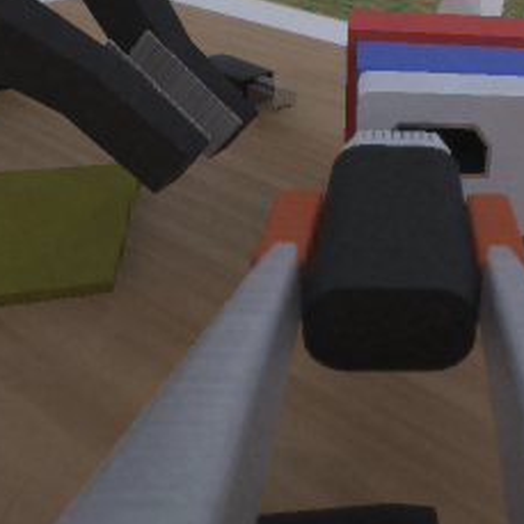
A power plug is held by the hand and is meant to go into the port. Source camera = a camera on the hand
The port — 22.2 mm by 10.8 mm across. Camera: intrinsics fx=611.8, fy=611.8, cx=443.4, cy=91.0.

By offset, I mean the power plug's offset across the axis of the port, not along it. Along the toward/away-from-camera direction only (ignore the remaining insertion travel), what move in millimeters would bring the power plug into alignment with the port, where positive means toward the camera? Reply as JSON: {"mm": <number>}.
{"mm": -3}

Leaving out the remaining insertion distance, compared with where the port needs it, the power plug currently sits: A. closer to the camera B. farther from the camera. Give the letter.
A

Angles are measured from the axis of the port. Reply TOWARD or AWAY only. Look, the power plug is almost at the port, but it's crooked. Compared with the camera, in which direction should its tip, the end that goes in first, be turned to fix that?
TOWARD

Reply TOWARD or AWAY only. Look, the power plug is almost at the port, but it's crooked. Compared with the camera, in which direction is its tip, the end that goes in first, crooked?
AWAY

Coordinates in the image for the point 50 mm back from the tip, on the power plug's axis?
x=390, y=330

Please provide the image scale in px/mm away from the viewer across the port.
4.2

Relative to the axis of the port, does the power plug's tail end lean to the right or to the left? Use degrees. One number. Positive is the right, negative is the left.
-3

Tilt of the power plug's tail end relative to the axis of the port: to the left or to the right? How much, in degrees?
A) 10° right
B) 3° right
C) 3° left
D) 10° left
C

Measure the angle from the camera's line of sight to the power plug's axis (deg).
26°

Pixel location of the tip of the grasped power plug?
x=396, y=153

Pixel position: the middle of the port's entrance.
x=435, y=150

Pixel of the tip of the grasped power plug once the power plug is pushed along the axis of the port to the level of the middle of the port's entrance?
x=395, y=143

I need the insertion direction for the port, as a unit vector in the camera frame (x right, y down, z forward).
[-0.12, -0.37, 0.92]

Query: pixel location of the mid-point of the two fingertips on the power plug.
x=394, y=217

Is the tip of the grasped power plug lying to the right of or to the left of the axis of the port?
left

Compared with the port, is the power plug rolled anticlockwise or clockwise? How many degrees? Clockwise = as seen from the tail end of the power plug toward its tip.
anticlockwise, 1°

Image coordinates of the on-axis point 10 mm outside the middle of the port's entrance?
x=440, y=174

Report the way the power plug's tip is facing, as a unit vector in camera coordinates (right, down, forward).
[-0.06, -0.35, 0.94]
